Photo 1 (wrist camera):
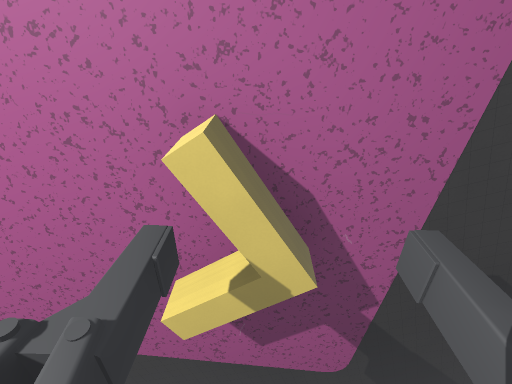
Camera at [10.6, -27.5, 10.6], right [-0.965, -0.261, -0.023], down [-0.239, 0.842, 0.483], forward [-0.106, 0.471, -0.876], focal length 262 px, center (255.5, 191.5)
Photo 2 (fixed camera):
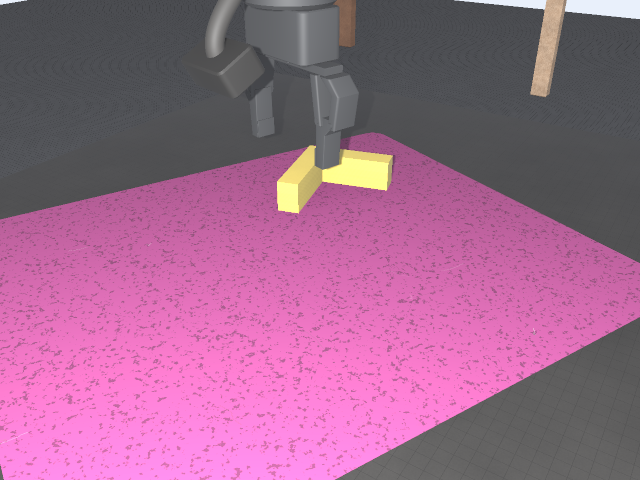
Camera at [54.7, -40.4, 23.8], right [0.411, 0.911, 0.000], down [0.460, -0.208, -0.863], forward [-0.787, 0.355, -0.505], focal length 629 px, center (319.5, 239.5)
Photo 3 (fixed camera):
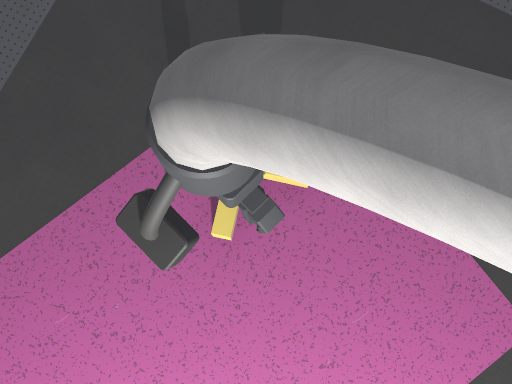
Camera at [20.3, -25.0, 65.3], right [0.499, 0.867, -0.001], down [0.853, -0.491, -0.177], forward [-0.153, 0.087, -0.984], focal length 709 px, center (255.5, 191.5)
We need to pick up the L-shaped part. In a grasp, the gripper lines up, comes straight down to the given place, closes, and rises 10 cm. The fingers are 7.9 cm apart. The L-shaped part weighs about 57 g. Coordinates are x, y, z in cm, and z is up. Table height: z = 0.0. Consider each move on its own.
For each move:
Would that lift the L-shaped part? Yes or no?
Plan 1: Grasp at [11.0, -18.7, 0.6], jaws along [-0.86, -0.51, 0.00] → No
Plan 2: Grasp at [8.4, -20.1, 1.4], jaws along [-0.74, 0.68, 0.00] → No
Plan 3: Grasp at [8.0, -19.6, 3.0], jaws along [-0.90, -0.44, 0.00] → No
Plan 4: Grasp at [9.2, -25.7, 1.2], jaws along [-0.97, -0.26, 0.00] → No
